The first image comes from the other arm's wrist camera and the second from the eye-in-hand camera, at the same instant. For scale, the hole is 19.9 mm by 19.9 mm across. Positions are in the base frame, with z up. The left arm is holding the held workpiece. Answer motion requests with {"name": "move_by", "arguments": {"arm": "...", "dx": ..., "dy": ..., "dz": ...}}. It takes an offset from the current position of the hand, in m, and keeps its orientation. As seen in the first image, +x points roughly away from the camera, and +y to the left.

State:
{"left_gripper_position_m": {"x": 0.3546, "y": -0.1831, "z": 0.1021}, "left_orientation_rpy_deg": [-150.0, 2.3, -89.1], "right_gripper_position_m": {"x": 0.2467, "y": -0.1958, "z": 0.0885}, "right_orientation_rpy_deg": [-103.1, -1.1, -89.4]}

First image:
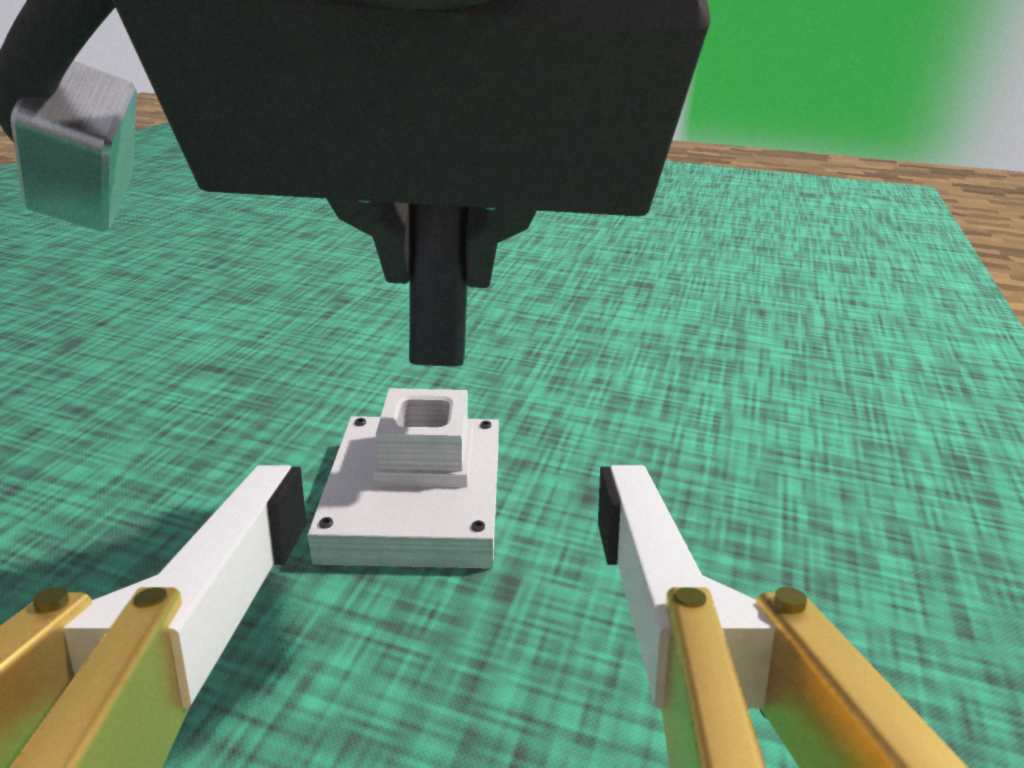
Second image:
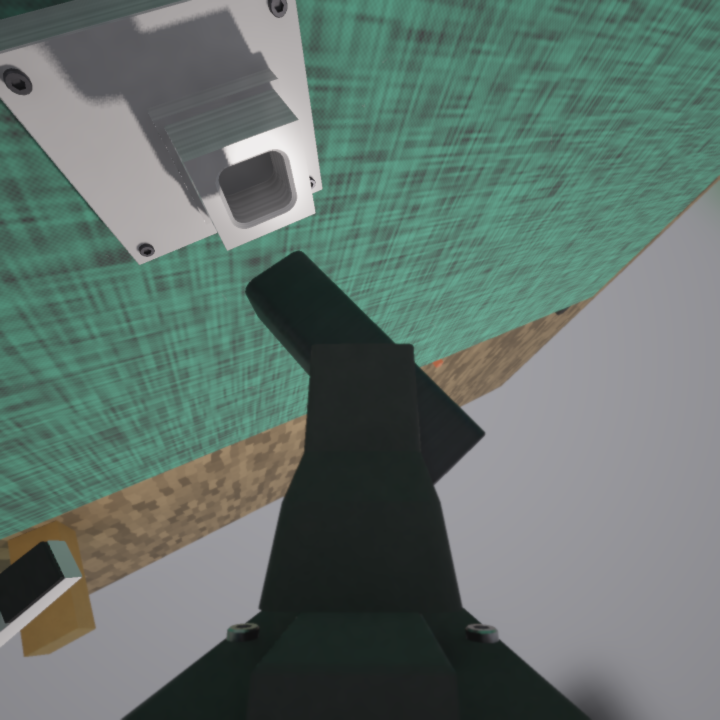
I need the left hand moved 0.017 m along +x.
{"name": "move_by", "arguments": {"arm": "left", "dx": 0.0170, "dy": 0.0000, "dz": 0.0000}}
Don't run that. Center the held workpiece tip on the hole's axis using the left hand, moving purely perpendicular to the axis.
{"name": "move_by", "arguments": {"arm": "left", "dx": 0.0082, "dy": 0.0074, "dz": 0.0000}}
